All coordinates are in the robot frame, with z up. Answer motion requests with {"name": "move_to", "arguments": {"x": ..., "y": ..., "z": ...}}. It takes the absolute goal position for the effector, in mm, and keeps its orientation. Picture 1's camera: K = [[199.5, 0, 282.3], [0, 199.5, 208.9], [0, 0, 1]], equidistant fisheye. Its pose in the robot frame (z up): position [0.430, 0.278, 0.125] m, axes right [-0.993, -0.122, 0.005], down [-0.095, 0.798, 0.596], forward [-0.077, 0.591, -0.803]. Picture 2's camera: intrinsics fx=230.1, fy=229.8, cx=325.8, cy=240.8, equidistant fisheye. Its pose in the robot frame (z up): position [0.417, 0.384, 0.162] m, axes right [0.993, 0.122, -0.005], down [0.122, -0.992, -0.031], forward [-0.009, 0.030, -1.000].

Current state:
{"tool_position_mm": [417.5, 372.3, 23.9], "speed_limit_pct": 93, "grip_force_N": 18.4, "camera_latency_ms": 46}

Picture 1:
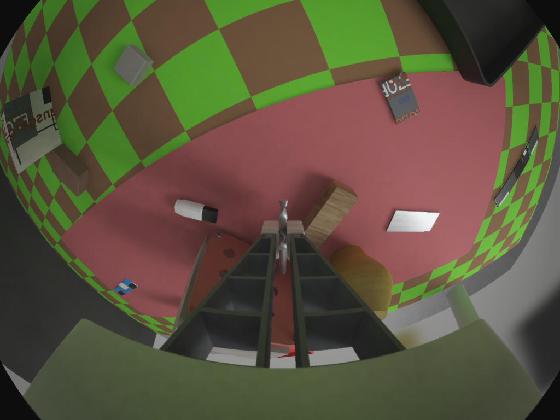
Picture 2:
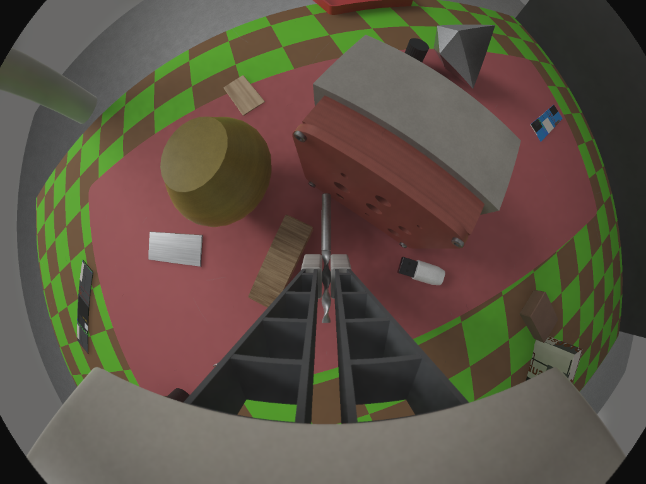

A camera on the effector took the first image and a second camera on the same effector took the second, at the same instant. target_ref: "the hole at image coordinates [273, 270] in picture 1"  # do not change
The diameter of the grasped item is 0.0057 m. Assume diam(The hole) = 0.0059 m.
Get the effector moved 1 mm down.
{"name": "move_to", "arguments": {"x": 417.5, "y": 372.3, "z": 22.9}}

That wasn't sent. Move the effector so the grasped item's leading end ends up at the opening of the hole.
{"name": "move_to", "arguments": {"x": 425.7, "y": 372.3, "z": 23.3}}

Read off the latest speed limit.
93%
